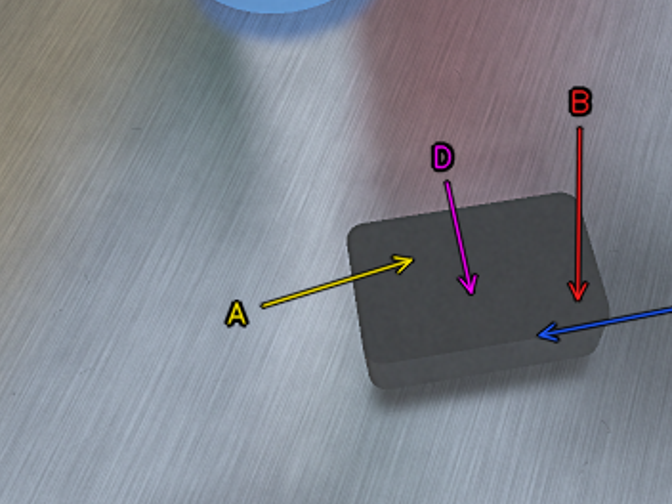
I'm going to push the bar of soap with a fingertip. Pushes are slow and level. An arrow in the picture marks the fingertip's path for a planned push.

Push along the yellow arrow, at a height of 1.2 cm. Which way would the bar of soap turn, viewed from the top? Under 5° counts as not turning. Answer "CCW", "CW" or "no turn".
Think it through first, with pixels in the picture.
The push goes from [263, 305] to [410, 260].
In the picture, it goes mostly right.
The center of mass is at [474, 290].
The push's line passes above the center of mass.
Pushing right, above the center of mass, turns it clockwise.
Answer: CW
